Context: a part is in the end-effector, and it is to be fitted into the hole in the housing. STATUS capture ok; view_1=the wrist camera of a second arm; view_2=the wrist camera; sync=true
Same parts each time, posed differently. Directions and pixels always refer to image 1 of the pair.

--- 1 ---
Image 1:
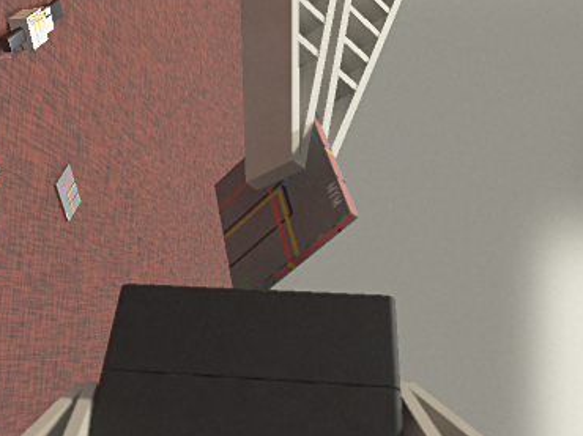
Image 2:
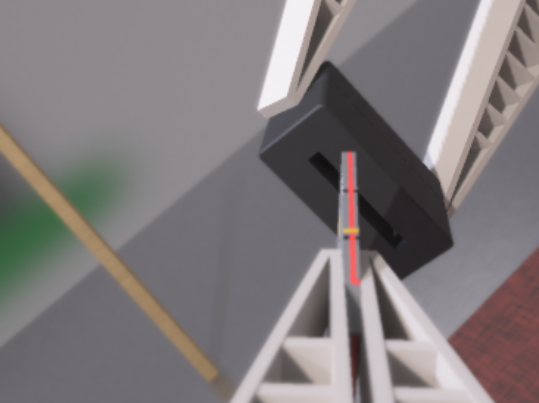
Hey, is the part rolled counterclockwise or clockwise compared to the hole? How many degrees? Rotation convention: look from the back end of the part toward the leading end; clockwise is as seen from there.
43° clockwise
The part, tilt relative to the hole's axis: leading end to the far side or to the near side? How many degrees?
10° to the near side
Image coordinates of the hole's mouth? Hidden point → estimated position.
(256, 319)
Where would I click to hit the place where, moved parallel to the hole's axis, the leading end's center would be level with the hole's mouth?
(292, 314)

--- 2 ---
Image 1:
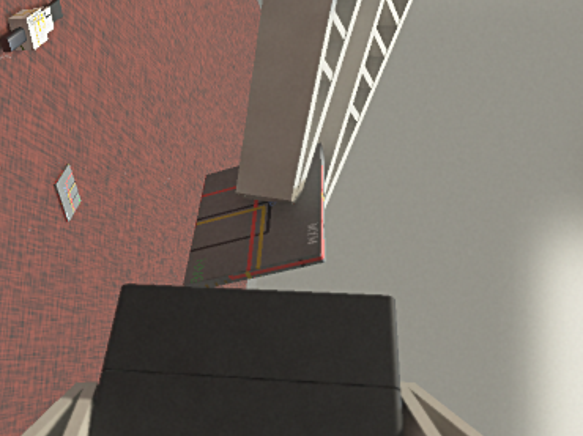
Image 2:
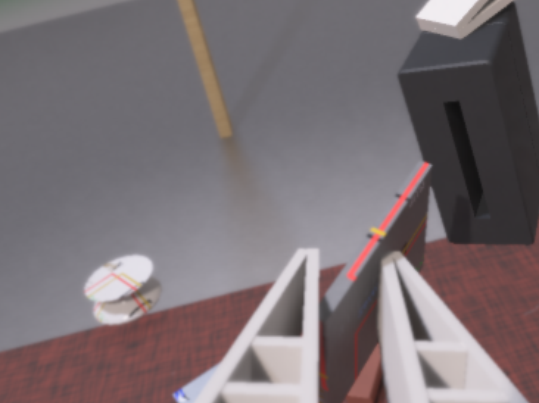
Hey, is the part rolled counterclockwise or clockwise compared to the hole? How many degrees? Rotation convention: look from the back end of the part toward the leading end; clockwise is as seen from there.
19° clockwise
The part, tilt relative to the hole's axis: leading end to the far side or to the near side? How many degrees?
10° to the near side
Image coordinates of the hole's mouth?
(256, 319)
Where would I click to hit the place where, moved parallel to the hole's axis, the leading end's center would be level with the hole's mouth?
(245, 338)

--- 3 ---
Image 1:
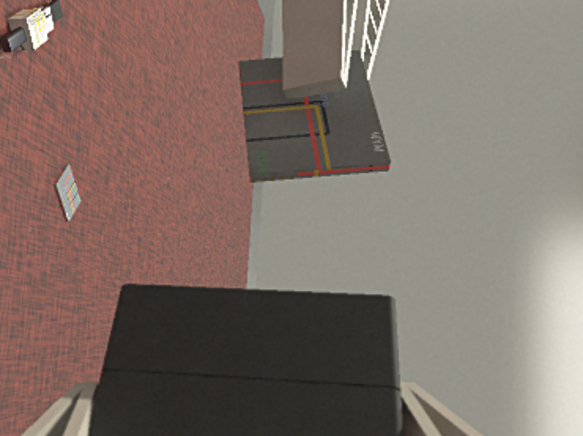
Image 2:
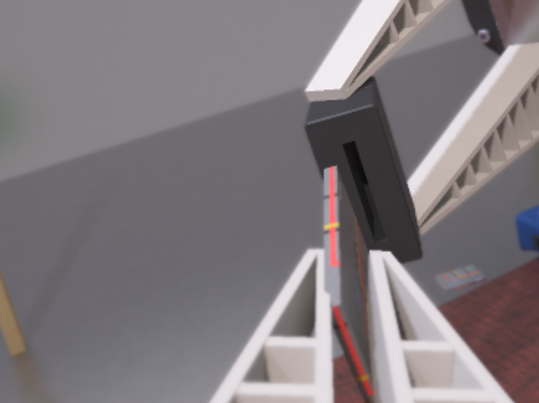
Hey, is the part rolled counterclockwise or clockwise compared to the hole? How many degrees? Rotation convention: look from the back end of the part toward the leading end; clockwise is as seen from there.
0°
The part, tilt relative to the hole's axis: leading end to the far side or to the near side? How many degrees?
0°
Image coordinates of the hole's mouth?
(256, 319)
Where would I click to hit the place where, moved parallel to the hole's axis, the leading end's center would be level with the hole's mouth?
(316, 322)
